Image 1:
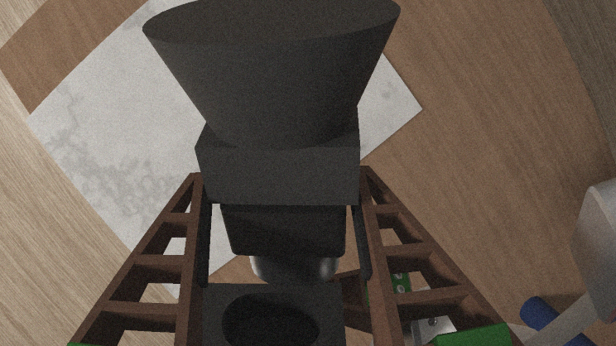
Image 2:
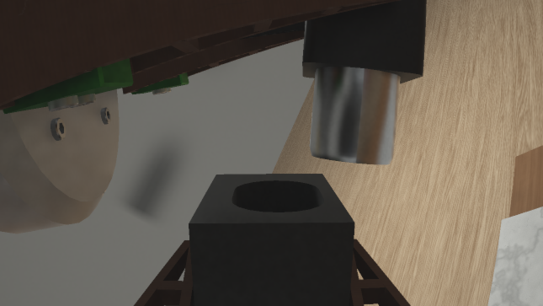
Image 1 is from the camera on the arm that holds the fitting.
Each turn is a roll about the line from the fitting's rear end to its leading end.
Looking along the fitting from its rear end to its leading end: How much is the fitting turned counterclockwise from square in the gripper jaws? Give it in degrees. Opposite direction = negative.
-9
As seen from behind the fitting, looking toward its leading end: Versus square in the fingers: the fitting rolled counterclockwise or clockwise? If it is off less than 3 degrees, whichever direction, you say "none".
clockwise
